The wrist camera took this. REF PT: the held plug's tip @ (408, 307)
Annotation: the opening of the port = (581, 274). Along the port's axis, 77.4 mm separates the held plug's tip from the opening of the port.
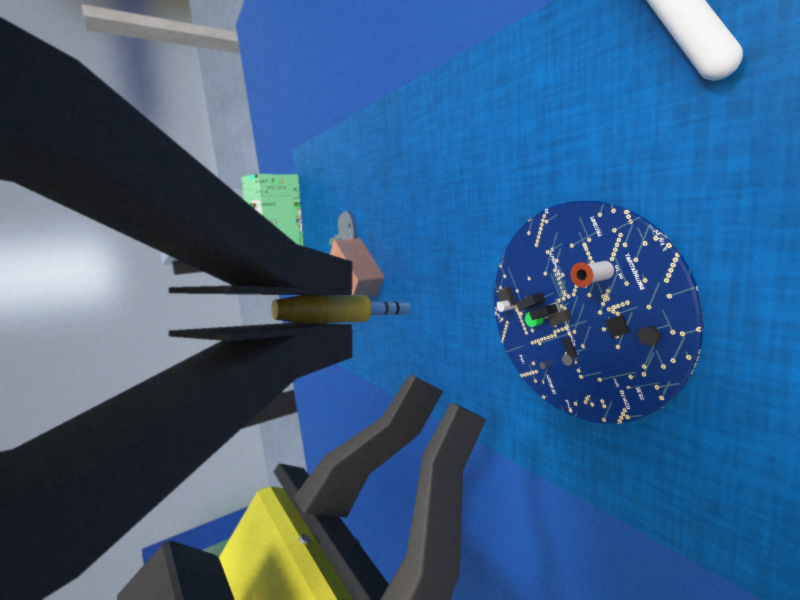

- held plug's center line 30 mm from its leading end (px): (305, 309)
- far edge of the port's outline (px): (576, 275)
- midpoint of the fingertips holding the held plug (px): (323, 309)
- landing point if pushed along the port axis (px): (579, 274)
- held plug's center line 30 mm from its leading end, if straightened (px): (304, 328)

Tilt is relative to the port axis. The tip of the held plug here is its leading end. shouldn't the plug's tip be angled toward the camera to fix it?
yes
